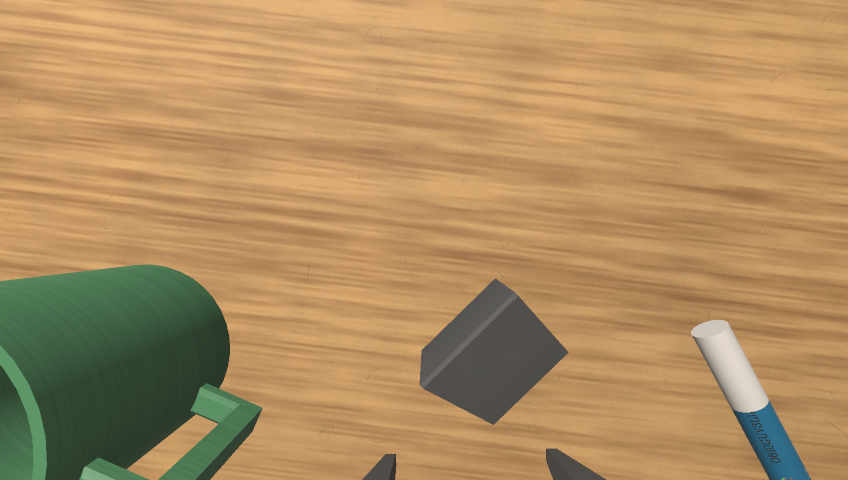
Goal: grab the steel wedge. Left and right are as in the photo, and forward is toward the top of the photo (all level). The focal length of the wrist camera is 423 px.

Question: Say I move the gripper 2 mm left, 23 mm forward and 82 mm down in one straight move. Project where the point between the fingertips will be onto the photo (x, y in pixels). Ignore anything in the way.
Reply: (451, 321)

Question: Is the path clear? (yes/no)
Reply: no

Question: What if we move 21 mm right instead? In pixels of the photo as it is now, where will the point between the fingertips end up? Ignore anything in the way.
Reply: (540, 457)
